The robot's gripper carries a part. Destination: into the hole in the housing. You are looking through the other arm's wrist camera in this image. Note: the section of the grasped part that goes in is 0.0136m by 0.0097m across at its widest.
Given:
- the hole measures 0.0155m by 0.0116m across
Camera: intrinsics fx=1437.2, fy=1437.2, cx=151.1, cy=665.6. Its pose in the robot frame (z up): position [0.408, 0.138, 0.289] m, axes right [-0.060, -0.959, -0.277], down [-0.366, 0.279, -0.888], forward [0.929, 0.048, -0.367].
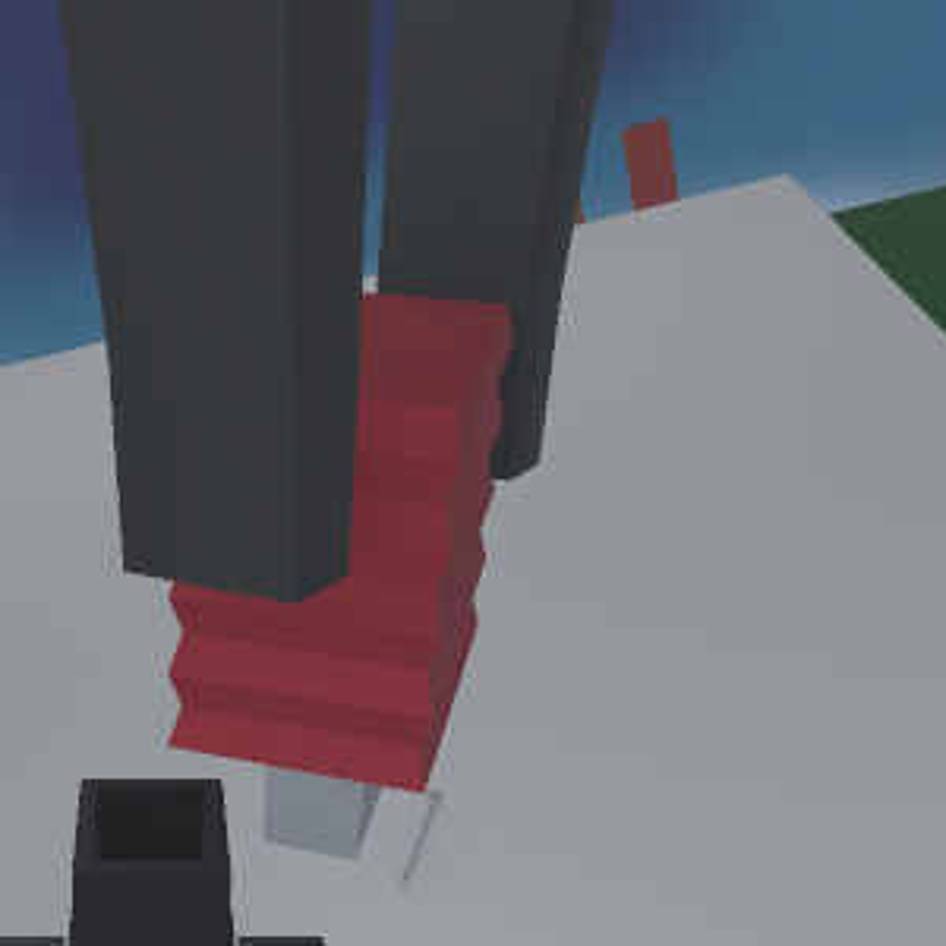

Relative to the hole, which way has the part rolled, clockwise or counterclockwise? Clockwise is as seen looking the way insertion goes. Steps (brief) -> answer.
Across its tip, its midline runs from (281, 807) to (368, 824)
Matched to the hole, that would run from (280, 816) to (368, 816)
So it's rolled about 19° clockwise
Final answer: Clockwise
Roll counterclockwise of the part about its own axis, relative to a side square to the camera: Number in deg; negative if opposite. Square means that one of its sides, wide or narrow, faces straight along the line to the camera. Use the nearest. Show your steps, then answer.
Across its tip, its midline runs from (281, 807) to (368, 824)
Square to the camera, that would run from (280, 812) to (368, 819)
So it's rolled about 11° clockwise
Final answer: -11
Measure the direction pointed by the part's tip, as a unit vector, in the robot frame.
[0.14, 0.27, -0.95]
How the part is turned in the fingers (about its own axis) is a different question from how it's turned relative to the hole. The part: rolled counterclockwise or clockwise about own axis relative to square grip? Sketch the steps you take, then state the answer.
Across its tip, its midline runs from (281, 807) to (368, 824)
Square in the fingers, that would run from (285, 802) to (364, 830)
So it's rolled about 14° counterclockwise
Final answer: Counterclockwise
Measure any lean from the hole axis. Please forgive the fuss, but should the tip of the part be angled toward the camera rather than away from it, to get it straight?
Yes
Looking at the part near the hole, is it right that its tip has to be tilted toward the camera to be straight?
Yes
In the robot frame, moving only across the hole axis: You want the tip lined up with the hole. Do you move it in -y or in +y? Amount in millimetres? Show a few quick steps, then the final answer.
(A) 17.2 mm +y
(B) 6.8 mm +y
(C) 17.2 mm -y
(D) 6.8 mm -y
Move right ≈ -18.1 mm, along [-0.13, -0.95, -0.28]
Move away from the camera ≈ -0.3 mm, along [0.99, -0.13, 0.00]
y: -18.1 × -0.95 + -0.3 × -0.13 = 17.2 mm
Final answer: A
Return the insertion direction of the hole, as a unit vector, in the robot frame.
[0.03, 0.28, -0.96]
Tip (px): (324, 816)
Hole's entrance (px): (151, 821)
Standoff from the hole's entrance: 1.2 mm
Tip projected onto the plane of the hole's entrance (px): (324, 825)
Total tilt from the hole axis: 6°
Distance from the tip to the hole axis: 18.1 mm
